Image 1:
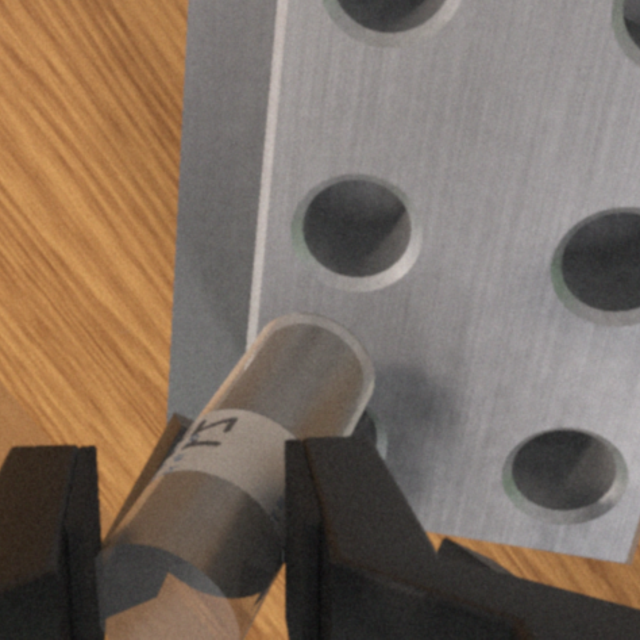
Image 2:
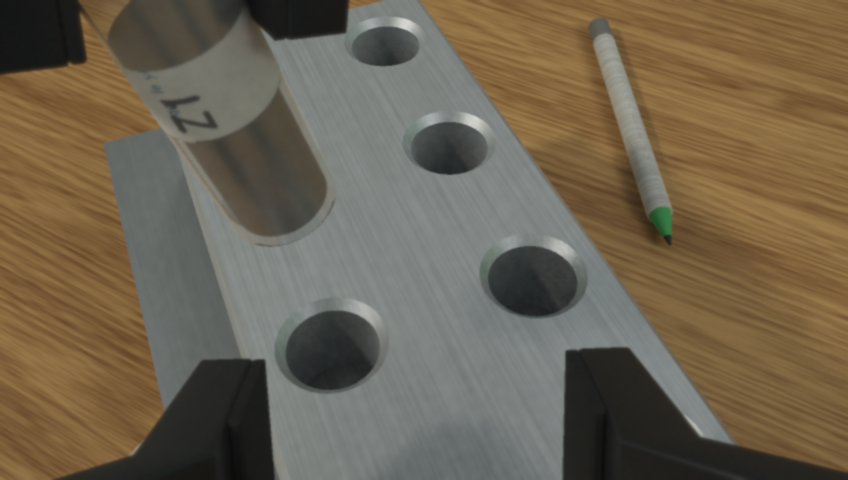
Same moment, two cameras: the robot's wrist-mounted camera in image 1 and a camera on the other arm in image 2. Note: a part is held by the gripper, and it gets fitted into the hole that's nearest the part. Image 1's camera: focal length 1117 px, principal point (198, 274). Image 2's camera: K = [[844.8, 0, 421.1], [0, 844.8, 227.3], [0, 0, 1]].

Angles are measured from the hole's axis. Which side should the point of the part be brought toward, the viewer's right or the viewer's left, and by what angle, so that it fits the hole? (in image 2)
The viewer's left, 13°
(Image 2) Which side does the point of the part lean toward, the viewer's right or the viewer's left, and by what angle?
The viewer's right, 13°
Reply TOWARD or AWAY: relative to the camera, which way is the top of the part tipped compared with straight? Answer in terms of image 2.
TOWARD
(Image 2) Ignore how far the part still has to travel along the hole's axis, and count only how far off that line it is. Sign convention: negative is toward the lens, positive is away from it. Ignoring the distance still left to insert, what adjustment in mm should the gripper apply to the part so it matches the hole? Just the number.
1.0
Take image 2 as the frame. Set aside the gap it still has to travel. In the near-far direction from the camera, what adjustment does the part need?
Move it farther from the camera.
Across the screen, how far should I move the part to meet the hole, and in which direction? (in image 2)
3.5 mm to the right
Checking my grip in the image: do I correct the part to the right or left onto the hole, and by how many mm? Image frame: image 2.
Right, 3.5 mm
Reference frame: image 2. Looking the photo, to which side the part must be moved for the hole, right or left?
Right
